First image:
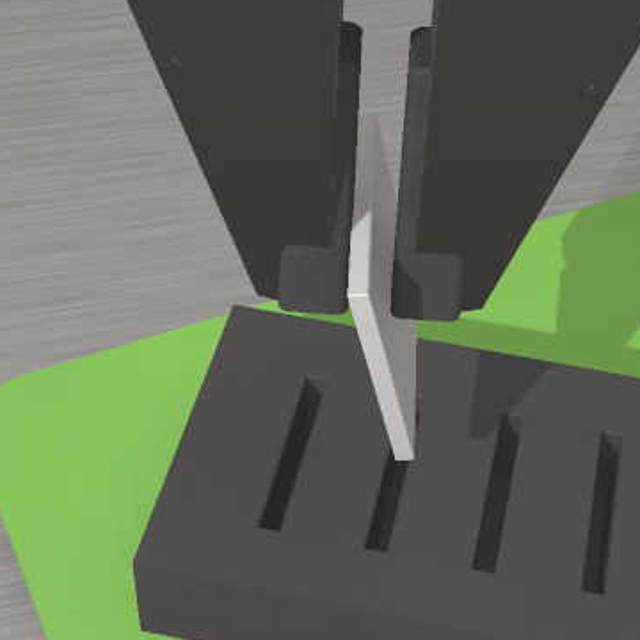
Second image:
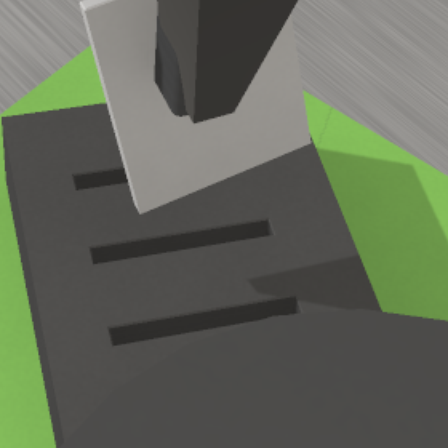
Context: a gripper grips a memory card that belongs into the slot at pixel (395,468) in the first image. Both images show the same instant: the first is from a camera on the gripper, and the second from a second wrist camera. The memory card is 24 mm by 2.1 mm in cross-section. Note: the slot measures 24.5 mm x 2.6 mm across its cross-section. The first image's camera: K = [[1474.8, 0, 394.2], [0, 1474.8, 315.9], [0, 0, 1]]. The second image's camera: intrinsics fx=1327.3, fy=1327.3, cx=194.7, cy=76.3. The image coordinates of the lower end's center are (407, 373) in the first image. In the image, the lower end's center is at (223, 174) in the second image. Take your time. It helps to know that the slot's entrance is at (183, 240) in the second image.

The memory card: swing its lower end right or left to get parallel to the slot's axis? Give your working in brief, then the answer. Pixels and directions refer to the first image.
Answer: Lower end at (407, 373)
30 mm back along its center line: (365, 212)
If it were straight, that would be at (425, 179)
The difference has a component of 55.8 px left
At about 9.68 px/mm, that's 55.8 / 9.68 = 5.8 mm
Its rear end leans asin(5.8 / 30) = 11° that way, so its lower end points right
So: left
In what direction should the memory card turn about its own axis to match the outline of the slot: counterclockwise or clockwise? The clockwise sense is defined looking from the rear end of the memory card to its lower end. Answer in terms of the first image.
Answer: clockwise
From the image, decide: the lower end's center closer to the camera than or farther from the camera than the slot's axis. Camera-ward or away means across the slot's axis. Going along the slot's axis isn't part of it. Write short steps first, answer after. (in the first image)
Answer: The first image: lower end at (407, 373), slot at (395, 468)
The second image: lower end at (223, 174), slot at (183, 240)
Let g be the gap along the axis, d the offset away from the first image's camera, and s the offset to the right in the first image
s ≈ 0.3 mm
In the first image it looks 11.4 mm out along the axis: 0.63 g + 0.78 d = 11.4
In the second image it looks 4.5 mm across the axis (right is positive): 0.91 d + 0.41 s = 4.5
Solving: g = 12.1 mm, d = 4.8 mm
So: farther
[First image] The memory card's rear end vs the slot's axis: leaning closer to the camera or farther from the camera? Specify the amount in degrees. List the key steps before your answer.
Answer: If it were straight, the memory card would be seen about 43° from end-on
It's seen about 34° from end-on
Its rear end leans 43 - 34 = 9° closer to the camera, so its lower end points farther from the camera
So: 9 degrees closer
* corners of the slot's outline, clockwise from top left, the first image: (404, 394), (424, 397), (386, 551), (364, 547)
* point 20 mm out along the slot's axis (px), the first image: (406, 357)
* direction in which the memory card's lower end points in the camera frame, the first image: [0.15, 0.58, 0.80]
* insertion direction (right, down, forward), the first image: [-0.06, 0.70, 0.71]
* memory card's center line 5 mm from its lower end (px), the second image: (217, 145)
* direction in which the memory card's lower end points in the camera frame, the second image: [0.17, 0.77, 0.61]
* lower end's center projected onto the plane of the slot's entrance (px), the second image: (217, 233)
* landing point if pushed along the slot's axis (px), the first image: (401, 439)
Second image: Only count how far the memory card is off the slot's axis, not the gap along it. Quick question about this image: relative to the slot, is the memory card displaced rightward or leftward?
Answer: It's displaced rightward.
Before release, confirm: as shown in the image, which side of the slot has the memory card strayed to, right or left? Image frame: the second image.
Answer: Right
